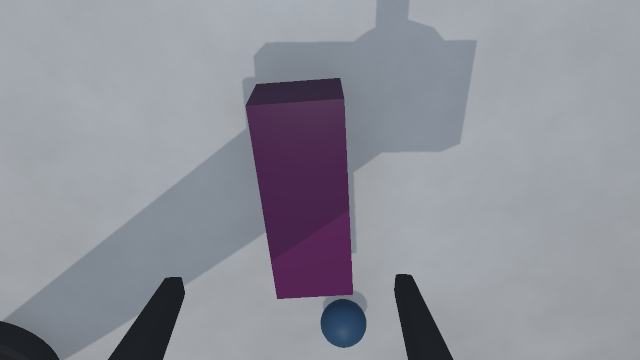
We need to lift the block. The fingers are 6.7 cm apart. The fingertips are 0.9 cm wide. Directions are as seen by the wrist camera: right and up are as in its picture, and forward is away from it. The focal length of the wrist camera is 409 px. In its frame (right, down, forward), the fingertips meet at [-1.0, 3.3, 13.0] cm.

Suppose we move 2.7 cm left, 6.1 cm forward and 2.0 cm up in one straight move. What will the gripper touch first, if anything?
Nothing

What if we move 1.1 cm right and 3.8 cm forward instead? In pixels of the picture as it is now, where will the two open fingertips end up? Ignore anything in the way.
[242, 261] and [405, 259]

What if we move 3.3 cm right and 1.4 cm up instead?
[287, 242] and [498, 240]
